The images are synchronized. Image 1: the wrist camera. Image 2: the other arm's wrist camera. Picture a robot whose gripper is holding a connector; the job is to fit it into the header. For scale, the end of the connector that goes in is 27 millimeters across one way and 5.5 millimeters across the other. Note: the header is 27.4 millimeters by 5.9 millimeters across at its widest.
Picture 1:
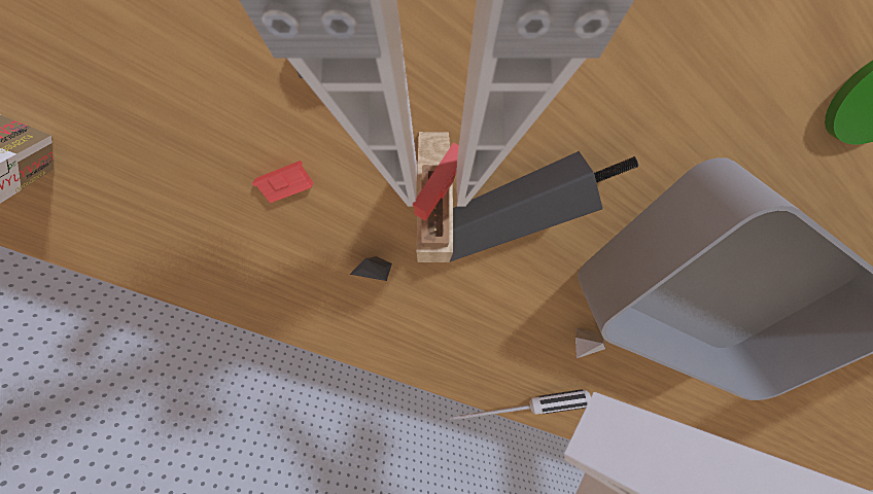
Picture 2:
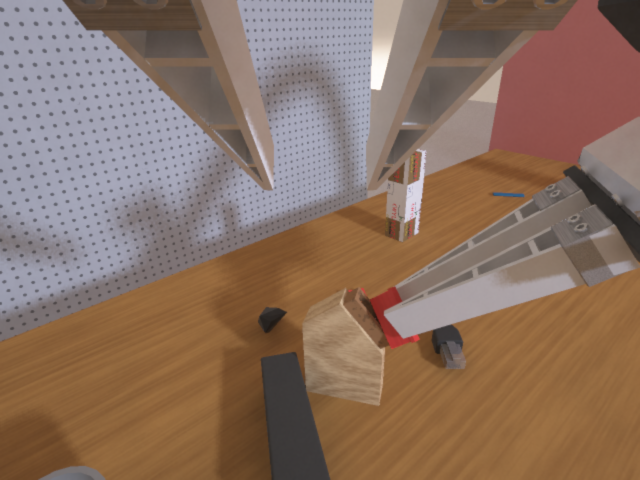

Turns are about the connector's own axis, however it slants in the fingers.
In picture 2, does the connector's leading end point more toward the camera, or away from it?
away

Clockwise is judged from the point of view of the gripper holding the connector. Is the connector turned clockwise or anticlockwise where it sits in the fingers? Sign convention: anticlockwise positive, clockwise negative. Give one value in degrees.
-32

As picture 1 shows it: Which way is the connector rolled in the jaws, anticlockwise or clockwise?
clockwise
